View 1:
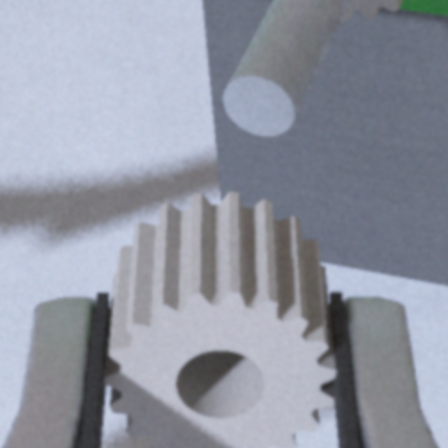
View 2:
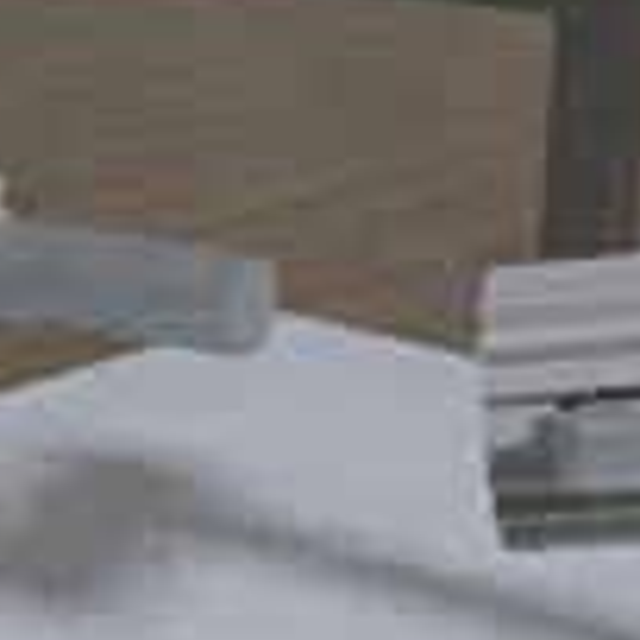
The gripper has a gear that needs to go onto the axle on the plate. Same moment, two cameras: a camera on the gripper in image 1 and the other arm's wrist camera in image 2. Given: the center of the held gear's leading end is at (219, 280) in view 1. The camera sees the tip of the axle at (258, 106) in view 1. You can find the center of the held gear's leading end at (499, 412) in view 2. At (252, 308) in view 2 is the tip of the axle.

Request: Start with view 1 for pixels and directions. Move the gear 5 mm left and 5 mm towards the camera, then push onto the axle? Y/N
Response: No. Swing the gear's rear end 15° left and 16° away from the camera, pivoting on its leading end. Then make that move, and push it straight on.
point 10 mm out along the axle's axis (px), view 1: (231, 160)
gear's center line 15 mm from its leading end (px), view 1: (220, 367)
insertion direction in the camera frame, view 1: [0.34, -0.68, 0.65]
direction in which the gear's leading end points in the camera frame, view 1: [0.01, -0.60, 0.80]
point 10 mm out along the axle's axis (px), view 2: (353, 324)
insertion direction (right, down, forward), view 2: [-0.83, -0.24, 0.51]
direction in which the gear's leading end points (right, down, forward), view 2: [-0.96, 0.04, 0.29]
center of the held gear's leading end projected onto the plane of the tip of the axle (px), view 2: (266, 371)
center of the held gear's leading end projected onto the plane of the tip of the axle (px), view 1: (282, 151)
